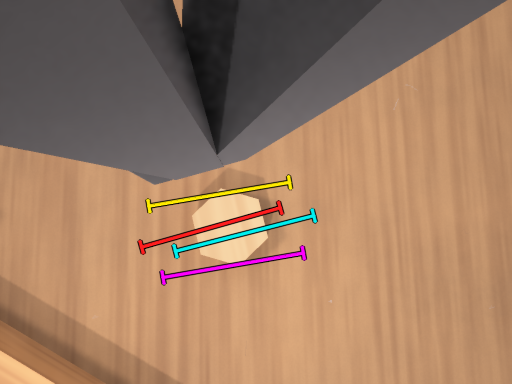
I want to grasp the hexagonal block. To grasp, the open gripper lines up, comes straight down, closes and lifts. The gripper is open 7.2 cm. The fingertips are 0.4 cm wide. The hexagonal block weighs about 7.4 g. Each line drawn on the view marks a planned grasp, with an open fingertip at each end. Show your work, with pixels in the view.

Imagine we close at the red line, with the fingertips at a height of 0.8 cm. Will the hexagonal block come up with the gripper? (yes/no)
Open fingertips: (141, 247) and (280, 207)
Way in: clear.
The fingers overlap it by 0.5 cm from their tips.
Width at the pads: 3.3 cm
Once gripped, the pads press on it head-on.
Weight: about 7.4 g
Center of mass: (230, 227), 0.2 cm horizontally from the middle of where it's gripped
The pads can hold that.
Answer: yes
